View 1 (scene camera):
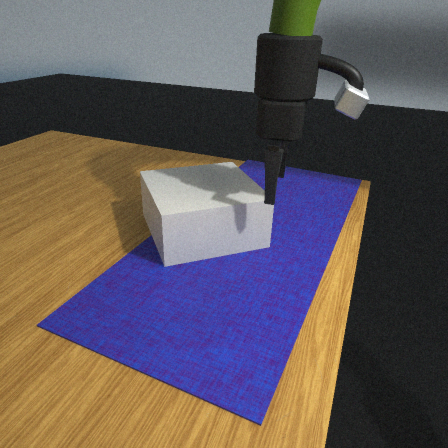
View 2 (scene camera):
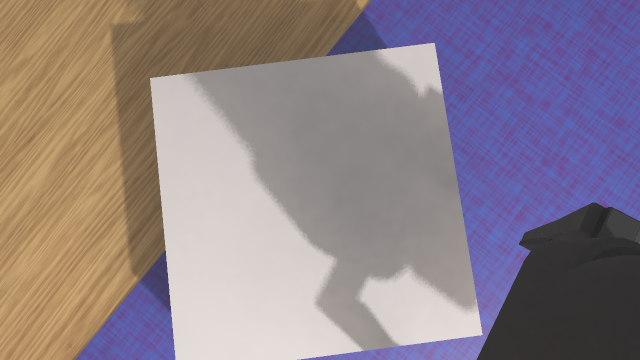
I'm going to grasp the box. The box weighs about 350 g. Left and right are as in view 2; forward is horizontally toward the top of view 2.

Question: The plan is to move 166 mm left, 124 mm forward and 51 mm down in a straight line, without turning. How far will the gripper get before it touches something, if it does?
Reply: About 51 mm
